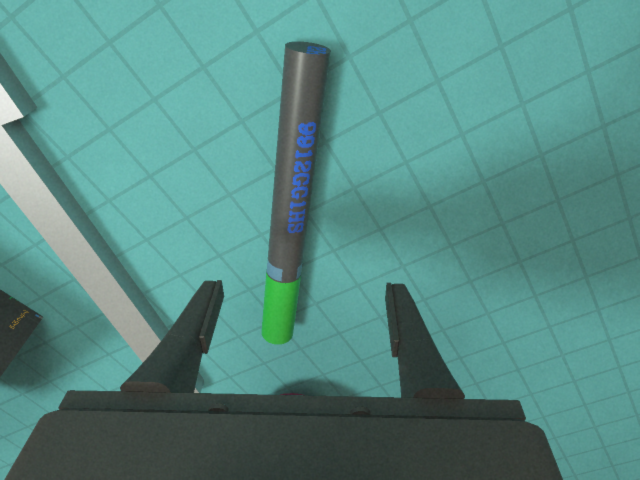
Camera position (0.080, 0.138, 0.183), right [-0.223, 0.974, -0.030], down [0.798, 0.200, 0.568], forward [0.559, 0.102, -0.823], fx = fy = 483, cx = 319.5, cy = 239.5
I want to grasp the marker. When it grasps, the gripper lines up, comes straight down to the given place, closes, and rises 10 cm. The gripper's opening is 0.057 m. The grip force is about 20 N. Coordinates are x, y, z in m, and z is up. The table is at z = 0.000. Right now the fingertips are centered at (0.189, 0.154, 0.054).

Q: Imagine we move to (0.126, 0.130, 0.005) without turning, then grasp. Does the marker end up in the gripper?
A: Yes.

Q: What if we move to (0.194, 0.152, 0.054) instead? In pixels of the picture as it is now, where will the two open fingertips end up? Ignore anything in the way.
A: (217, 296) and (377, 298)

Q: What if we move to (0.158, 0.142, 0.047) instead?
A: (201, 195) and (376, 197)

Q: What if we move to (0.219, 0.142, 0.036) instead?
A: (196, 308) and (333, 311)

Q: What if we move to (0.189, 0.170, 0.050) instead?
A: (270, 289) and (428, 292)
